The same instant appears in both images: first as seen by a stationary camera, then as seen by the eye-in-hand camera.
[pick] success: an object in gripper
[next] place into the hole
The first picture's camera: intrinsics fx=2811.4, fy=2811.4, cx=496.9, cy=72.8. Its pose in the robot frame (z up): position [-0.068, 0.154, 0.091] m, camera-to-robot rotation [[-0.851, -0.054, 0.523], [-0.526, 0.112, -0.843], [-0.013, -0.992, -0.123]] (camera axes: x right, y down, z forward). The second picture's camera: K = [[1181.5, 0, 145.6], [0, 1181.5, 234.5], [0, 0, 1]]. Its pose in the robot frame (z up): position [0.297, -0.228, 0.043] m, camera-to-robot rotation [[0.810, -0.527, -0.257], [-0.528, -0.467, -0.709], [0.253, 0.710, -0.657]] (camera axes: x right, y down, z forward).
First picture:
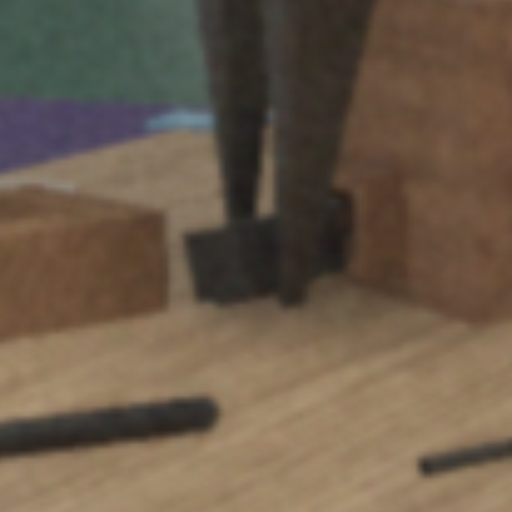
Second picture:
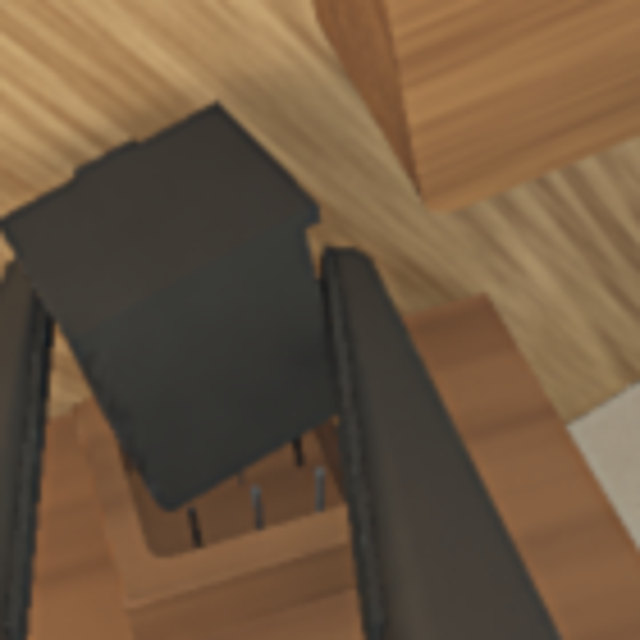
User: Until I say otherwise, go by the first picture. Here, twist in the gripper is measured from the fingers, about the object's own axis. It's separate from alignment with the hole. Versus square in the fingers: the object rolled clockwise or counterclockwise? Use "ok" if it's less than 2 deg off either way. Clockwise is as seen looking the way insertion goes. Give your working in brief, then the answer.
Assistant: Across its leading end, its midline runs from x=310, y=205 to x=324, y=273
Square in the fingers, that would run from x=319, y=207 to x=315, y=271
So it's rolled about 27° counterclockwise
=> Counterclockwise
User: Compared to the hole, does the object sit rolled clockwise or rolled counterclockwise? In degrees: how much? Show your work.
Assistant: Across its leading end, its midline runs from x=310, y=205 to x=324, y=273
Matched to the hole, that would run from x=314, y=205 to x=320, y=273
So it's rolled about 12° counterclockwise
=> 12 deg counterclockwise
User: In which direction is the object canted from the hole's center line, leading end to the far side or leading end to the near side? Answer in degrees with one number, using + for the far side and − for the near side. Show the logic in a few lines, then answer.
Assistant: If it were straight, the object would be seen about 62° from end-on
It's seen about 57° from end-on
Its back end leans 62 - 57 = 5° to the near side, so its leading end points to the far side
=> 5
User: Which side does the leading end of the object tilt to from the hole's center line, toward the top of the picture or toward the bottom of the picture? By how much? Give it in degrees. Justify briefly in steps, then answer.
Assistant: Leading end at x=317, y=239
20 mm back along its center line: x=237, y=259
If it were straight, that would be at x=230, y=250
The difference has a component of 10.1 px toward the bottom of the picture
At about 4.92 px/mm, that's 10.1 / 4.92 = 2.1 mm
Its back end leans asin(2.1 / 20) = 6° that way, so its leading end points toward the top of the picture
=> 6 deg up
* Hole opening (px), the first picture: x=333, y=222
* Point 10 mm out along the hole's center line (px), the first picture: x=290, y=227
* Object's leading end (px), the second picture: x=220, y=406
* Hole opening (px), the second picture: x=233, y=457
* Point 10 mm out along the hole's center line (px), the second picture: x=225, y=396
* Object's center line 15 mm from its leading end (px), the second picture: x=181, y=300
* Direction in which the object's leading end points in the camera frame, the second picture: [0.25, 0.67, 0.70]
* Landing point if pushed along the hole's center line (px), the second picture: x=223, y=428
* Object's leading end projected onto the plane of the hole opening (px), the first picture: x=333, y=237
